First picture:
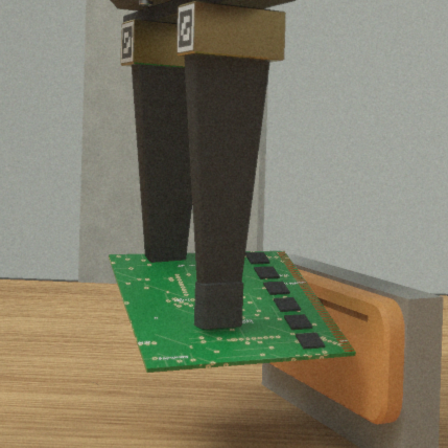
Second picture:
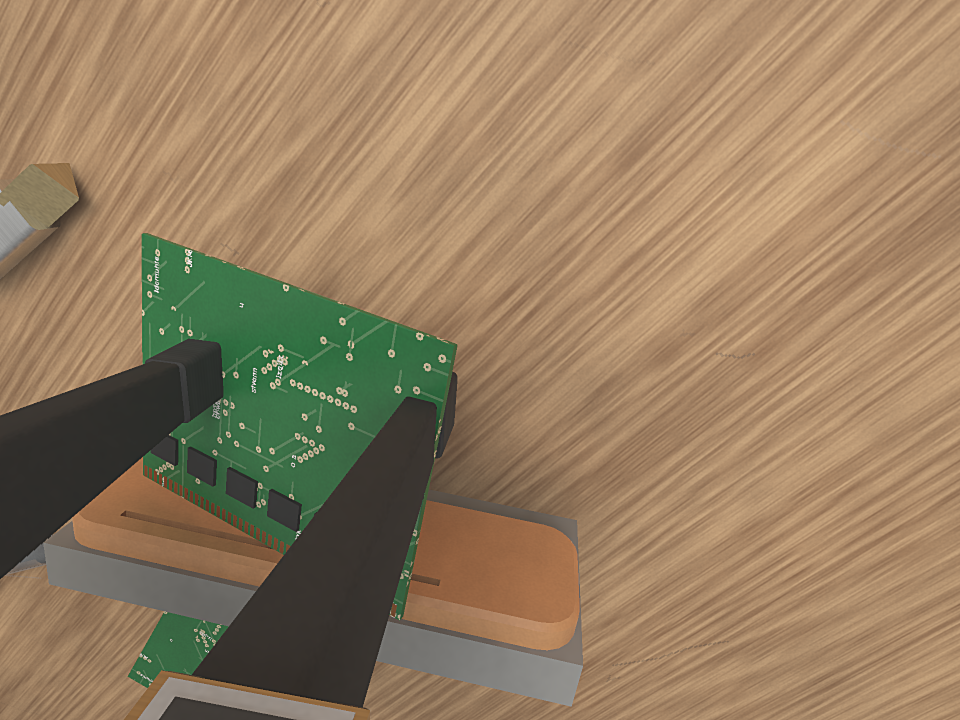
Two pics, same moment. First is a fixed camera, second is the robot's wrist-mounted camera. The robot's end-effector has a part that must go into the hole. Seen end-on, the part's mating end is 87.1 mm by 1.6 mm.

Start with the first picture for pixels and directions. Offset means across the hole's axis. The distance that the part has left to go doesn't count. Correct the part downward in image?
Yes
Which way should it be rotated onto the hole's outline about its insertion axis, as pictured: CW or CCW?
CCW
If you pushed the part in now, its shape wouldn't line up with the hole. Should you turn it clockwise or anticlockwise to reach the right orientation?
Turn it anticlockwise.
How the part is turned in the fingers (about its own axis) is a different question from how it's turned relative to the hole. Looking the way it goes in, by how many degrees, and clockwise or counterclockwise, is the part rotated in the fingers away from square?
It's rotated 18° clockwise away from square.
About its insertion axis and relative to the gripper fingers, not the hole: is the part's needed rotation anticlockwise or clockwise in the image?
anticlockwise
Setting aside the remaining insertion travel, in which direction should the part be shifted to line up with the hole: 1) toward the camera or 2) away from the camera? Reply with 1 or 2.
2
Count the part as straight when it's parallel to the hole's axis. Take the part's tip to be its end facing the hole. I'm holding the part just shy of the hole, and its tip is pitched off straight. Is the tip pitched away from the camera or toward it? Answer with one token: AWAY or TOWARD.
TOWARD
